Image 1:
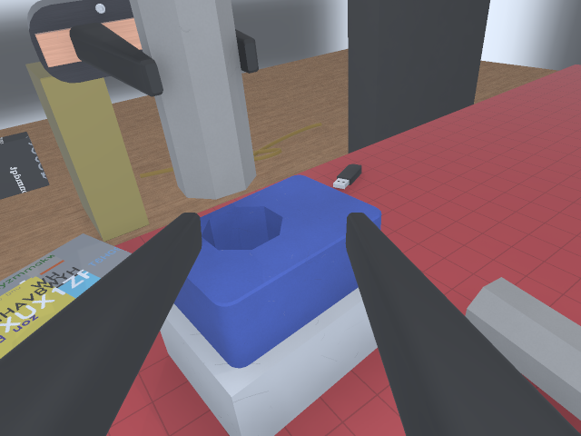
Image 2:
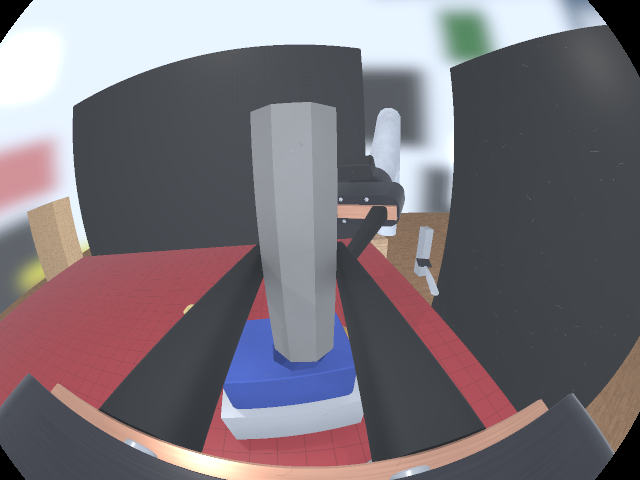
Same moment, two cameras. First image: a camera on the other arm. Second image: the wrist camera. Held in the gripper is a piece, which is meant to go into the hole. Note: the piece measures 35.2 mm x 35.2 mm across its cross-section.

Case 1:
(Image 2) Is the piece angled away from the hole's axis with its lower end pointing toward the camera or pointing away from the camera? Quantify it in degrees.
1° away
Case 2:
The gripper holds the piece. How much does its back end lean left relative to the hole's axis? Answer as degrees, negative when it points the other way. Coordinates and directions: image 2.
0
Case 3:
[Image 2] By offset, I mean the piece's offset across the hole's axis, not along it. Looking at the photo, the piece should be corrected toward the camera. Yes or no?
No
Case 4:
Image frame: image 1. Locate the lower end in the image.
[217, 180]
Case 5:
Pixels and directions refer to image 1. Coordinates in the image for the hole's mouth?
[242, 226]
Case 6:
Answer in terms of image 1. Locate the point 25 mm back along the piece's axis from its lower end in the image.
[207, 131]
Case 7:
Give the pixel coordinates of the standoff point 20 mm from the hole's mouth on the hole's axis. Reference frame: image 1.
[236, 190]
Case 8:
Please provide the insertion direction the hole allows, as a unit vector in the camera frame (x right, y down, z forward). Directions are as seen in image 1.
[0.08, 0.84, 0.53]
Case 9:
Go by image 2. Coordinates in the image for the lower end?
[304, 340]
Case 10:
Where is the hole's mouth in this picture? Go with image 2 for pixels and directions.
[299, 349]
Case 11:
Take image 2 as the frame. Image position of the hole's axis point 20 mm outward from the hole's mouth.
[297, 329]
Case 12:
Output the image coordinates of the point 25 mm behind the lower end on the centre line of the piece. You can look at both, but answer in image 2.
[302, 309]
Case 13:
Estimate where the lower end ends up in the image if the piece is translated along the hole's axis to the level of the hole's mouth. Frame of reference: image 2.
[305, 362]
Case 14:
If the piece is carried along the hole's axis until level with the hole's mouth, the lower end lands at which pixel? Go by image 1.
[224, 218]
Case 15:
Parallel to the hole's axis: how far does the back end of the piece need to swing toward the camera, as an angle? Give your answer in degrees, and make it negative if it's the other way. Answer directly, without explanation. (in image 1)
1
